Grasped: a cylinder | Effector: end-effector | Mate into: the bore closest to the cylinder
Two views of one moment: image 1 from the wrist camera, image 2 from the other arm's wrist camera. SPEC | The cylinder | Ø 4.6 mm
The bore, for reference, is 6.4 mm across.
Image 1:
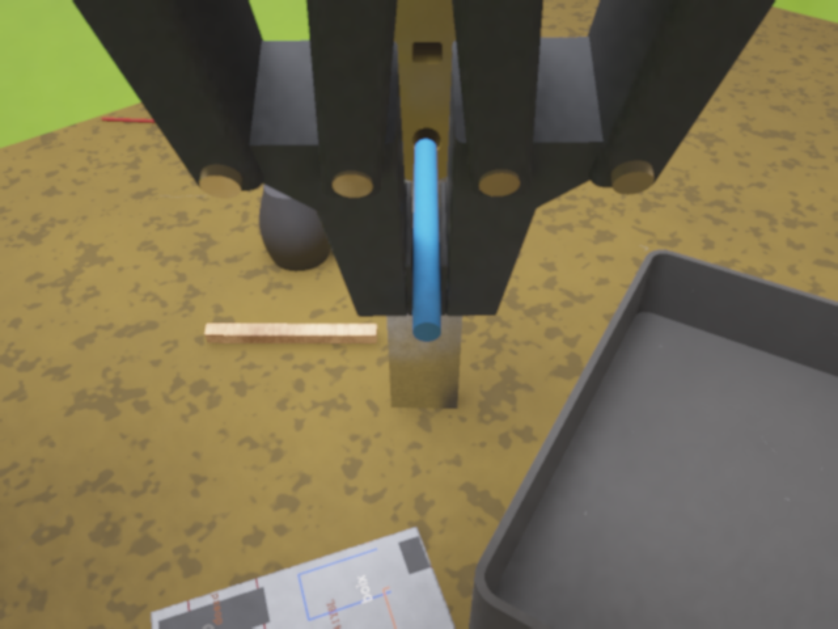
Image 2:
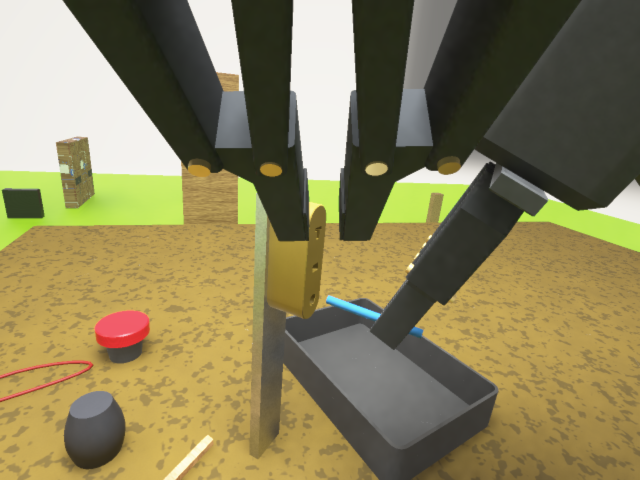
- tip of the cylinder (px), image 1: (425, 149)
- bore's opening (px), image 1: (426, 141)
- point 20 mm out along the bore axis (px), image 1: (424, 187)
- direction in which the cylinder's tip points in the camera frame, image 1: [0.00, -0.72, 0.69]
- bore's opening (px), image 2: (312, 299)
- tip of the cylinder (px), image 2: (327, 299)
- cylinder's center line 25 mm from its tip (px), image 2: (369, 314)
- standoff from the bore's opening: 9.6 mm
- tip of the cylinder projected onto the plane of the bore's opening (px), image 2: (312, 294)
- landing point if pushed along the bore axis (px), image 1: (426, 128)
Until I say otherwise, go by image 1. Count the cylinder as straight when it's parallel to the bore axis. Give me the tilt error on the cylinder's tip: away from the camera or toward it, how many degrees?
Toward the camera, 3.2°
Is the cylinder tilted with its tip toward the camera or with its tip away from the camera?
It's tilted 3.2° with its tip toward the camera.
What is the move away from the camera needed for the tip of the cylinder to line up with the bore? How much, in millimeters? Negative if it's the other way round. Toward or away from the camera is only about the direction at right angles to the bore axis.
3.2
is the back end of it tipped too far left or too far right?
right
